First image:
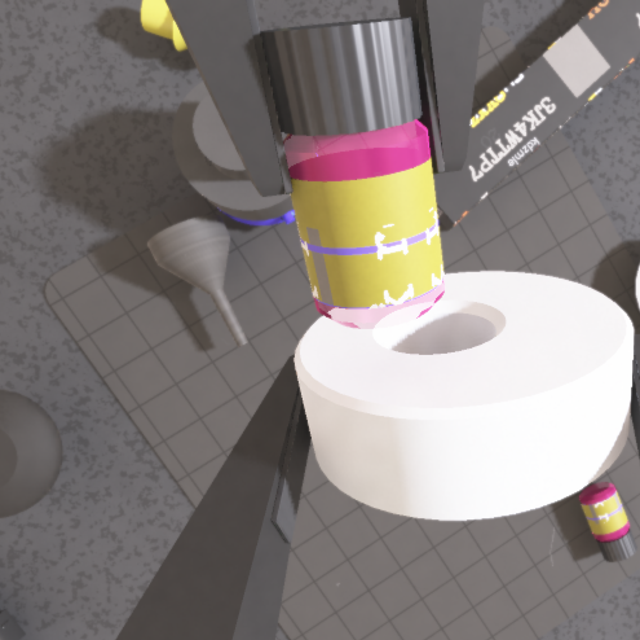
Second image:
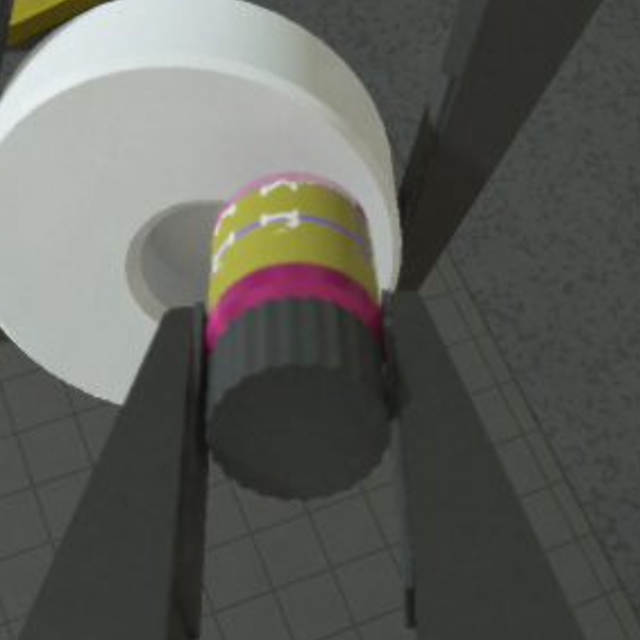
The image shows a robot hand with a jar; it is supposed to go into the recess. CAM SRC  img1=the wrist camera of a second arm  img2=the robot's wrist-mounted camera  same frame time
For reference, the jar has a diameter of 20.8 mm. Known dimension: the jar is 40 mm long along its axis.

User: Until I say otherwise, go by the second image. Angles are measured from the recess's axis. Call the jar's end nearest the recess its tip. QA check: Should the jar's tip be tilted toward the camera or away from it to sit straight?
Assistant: The tip should be tilted 1.9° toward the camera.

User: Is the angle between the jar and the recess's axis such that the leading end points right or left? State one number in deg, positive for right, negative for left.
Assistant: -0.8

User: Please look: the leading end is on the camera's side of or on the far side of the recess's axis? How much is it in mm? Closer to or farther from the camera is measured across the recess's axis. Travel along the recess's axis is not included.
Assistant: camera's side, 15.4 mm

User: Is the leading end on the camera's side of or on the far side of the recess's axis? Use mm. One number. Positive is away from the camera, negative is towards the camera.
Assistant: -15.4

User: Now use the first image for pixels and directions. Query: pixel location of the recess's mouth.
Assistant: (439, 325)

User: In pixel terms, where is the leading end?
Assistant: (382, 306)

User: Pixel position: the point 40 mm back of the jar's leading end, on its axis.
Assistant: (336, 25)

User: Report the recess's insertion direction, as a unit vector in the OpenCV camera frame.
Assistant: [0.07, 0.87, 0.48]

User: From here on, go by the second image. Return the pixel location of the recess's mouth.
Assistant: (212, 273)

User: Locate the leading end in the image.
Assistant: (292, 233)

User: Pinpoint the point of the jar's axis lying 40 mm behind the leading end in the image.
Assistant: (299, 434)

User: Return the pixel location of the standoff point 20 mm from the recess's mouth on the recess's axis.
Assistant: (205, 360)

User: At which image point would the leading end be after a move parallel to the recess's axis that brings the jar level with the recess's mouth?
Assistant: (291, 188)

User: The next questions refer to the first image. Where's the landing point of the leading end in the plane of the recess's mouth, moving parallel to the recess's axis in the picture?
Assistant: (392, 368)

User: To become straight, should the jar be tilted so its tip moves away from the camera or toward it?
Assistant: It should be tilted so its tip moves toward the camera.

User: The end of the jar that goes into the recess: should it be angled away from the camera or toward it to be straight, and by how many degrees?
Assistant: Toward the camera, 1.9°
